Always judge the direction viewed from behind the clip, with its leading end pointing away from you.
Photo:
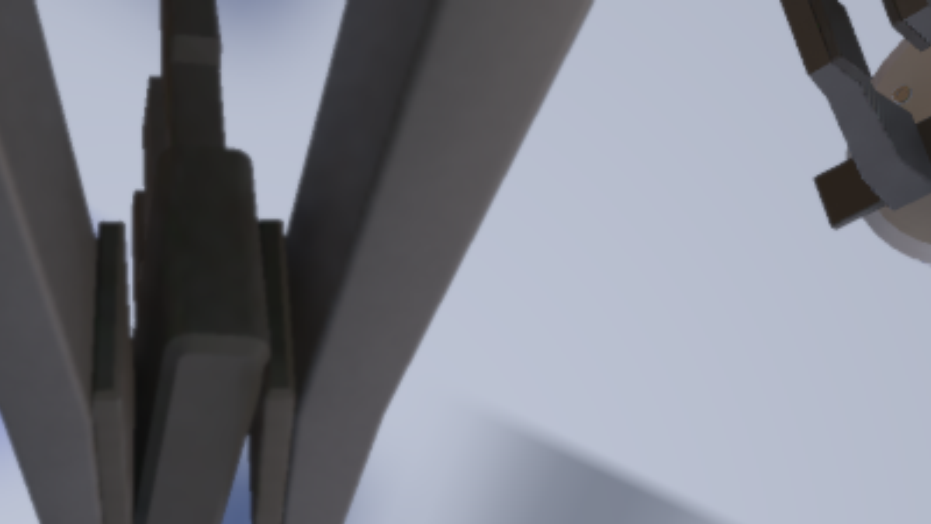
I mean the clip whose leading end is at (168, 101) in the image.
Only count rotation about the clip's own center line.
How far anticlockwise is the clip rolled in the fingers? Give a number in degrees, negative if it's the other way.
-8
